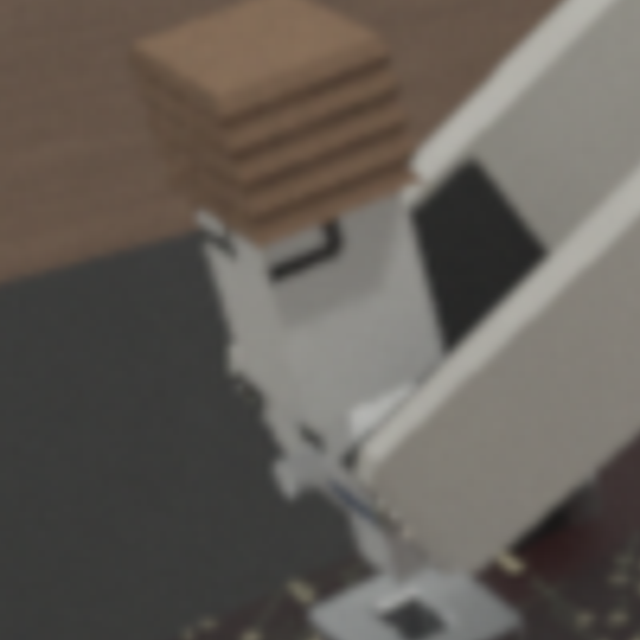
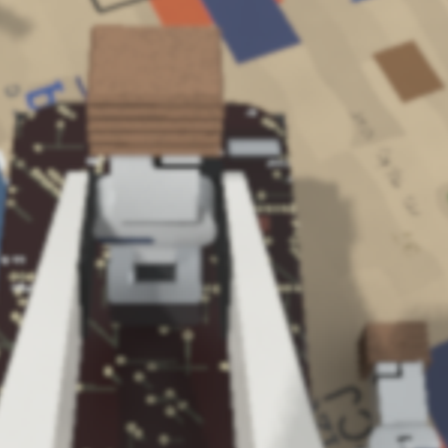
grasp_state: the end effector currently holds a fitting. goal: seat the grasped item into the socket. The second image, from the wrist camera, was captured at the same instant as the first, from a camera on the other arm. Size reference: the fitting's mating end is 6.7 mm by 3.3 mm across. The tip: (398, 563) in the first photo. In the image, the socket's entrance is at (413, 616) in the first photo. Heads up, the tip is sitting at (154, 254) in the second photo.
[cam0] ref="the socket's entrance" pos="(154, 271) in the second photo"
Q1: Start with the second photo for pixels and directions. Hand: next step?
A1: It's lined up and straight, so slide it straight in.
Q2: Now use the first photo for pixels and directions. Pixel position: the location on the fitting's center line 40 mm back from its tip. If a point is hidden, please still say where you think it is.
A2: (272, 111)
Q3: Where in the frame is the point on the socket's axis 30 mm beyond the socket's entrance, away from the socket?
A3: (322, 291)
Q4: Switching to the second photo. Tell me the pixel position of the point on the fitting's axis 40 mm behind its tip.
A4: (155, 88)
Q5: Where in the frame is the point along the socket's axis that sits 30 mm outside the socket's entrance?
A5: (155, 159)
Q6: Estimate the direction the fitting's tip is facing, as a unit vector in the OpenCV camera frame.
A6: [0.00, 0.66, 0.76]
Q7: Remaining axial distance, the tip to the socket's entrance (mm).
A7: 5.2 mm
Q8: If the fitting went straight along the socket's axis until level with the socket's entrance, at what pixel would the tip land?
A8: (154, 271)
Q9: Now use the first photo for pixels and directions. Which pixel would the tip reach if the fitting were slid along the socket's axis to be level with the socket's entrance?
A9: (413, 616)
